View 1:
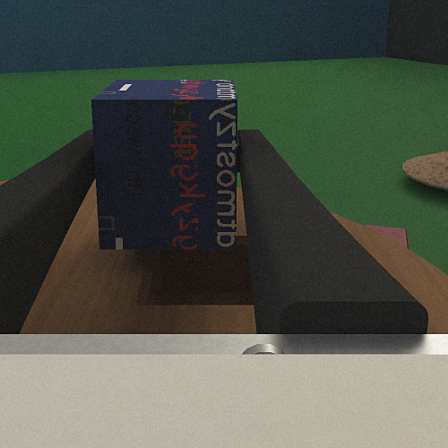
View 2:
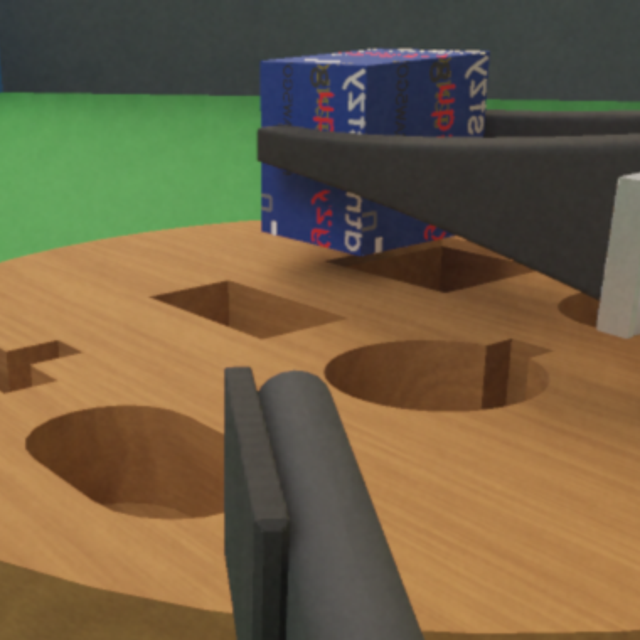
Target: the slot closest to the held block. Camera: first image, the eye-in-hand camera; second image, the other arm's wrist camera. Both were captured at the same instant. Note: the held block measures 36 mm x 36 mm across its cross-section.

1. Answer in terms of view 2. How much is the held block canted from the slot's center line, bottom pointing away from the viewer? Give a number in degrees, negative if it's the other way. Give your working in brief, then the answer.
If it were straight, the held block would be seen about 78° from end-on
It's seen about 78° from end-on
Its top leans 78 - 78 = 0°
Answer: 0
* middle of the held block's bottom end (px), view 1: (172, 223)
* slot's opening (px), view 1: (219, 265)
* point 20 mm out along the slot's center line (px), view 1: (219, 197)
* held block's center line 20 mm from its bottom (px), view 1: (171, 157)
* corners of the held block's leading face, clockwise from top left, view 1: (121, 201), (232, 201), (236, 249), (99, 249)
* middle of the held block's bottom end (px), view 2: (366, 231)
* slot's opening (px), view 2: (443, 261)
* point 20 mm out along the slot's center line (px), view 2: (449, 177)
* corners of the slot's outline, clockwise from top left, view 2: (334, 261), (442, 238), (558, 262), (445, 290)
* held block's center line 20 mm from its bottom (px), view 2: (369, 146)
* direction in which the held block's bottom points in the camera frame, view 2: [0.05, 0.92, 0.39]
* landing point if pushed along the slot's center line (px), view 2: (365, 262)
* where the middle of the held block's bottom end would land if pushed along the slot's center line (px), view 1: (173, 246)
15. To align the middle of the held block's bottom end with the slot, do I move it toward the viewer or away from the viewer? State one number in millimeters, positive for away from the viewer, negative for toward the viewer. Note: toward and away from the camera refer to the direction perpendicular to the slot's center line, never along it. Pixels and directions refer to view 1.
-13.1
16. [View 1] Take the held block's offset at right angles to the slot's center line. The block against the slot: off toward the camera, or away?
away
